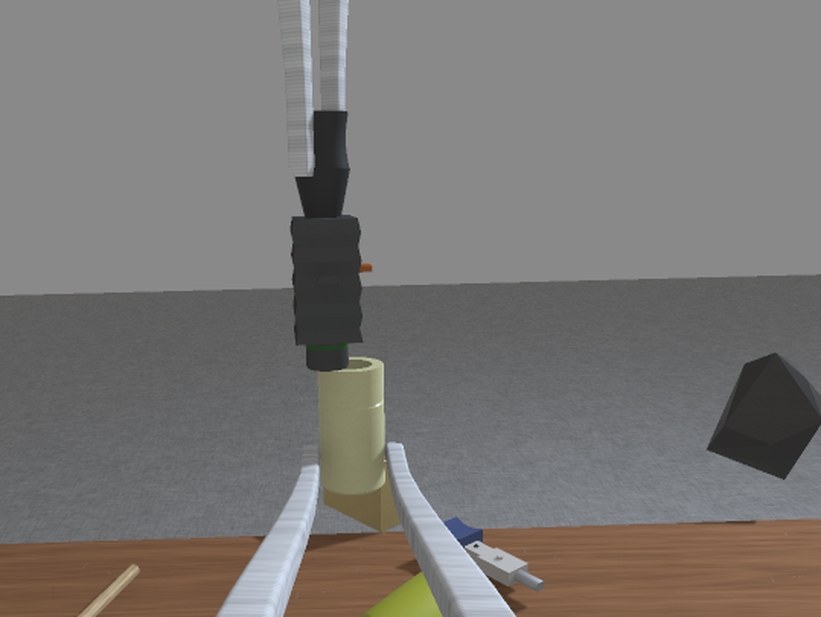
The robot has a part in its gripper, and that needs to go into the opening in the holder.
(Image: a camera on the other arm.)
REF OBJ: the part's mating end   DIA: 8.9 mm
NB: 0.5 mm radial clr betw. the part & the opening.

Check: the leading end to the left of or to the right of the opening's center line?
Left
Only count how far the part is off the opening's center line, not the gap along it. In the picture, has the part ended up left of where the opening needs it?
Yes
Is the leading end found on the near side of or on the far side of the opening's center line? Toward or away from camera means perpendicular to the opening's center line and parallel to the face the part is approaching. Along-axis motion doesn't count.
Near side
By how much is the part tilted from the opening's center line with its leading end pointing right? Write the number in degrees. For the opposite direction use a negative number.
0
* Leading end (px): (327, 366)
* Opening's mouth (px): (350, 364)
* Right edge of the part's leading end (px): (347, 366)
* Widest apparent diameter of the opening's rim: 44 px
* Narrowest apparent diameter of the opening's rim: 10 px
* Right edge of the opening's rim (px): (372, 363)
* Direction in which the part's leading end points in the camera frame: [0.03, 0.97, 0.23]
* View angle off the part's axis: 77 degrees
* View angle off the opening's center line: 77 degrees
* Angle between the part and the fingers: 0 degrees
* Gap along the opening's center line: 1.7 mm
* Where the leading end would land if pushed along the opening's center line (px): (327, 374)
